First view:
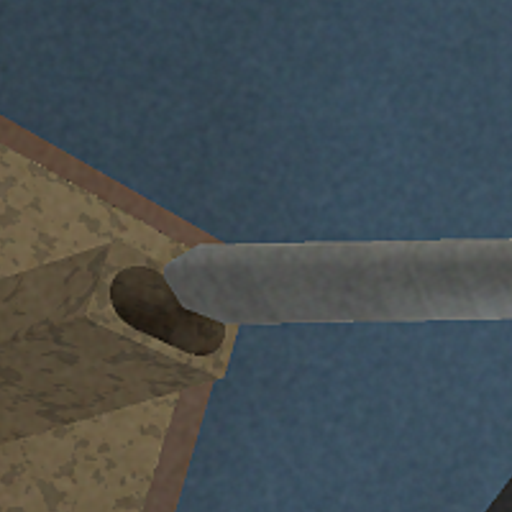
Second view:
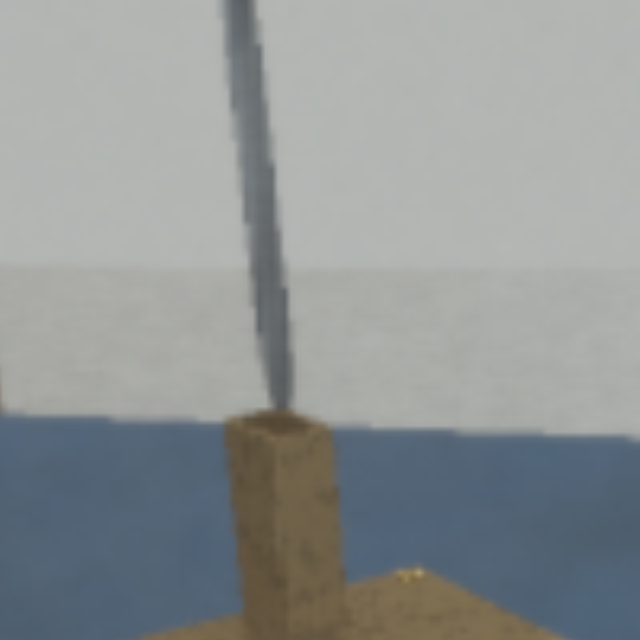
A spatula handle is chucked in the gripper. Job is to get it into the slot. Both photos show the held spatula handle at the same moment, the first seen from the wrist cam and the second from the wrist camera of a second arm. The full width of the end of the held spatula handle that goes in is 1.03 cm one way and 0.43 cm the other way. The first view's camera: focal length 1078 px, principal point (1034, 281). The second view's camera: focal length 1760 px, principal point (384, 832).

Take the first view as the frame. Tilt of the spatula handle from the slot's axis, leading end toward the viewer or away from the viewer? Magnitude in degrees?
toward, 5 deg

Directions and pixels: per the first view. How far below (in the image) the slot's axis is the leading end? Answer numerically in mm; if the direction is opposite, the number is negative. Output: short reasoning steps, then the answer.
Leading end at (180, 285), slot at (170, 311)
Gap along the axis ≈ 2.7 mm
Pushed straight in, it lands at (161, 291)
Its miss has a component of 22.2 px toward the top of the picture
Scale that way ≈ 9.03 px/mm
Offset = 22.2 / 9.03 = 2.5 mm
=> -2.5

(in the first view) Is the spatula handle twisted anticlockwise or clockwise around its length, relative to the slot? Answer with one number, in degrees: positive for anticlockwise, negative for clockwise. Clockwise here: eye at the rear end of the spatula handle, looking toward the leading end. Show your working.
Across its leading end, its midline runs from (167, 263) to (194, 306)
Matched to the slot, that would run from (161, 271) to (199, 299)
So it's rolled about 21° clockwise
=> -21

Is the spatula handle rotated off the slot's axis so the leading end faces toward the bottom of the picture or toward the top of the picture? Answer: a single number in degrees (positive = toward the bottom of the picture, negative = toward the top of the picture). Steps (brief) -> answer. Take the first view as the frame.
Leading end at (180, 285)
30 mm back along its center line: (440, 280)
If it were straight, that would be at (406, 213)
The difference has a component of 75.5 px toward the bottom of the picture
At about 9.16 px/mm, that's 75.5 / 9.16 = 8.2 mm
Its rear end leans asin(8.2 / 30) = 16° that way, so its leading end points toward the top of the picture
=> -16

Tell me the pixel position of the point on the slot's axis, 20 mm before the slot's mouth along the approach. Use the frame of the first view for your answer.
(317, 265)

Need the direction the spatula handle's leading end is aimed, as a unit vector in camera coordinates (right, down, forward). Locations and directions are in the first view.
[-1.00, 0.02, 0.02]

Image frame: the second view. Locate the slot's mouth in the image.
(276, 422)

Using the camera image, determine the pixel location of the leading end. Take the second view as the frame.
(281, 400)

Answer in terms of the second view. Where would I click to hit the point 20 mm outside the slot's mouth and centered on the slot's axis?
(264, 282)

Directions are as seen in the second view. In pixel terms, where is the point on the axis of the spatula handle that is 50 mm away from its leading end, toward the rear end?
(243, 52)

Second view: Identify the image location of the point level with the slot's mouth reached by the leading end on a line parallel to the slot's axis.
(282, 418)

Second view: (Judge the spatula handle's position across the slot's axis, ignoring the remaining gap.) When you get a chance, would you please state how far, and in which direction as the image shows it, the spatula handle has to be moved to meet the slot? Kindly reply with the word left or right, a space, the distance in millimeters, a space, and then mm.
left 0.9 mm

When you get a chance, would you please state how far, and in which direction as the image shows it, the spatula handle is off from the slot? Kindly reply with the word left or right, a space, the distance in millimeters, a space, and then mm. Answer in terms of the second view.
right 0.9 mm
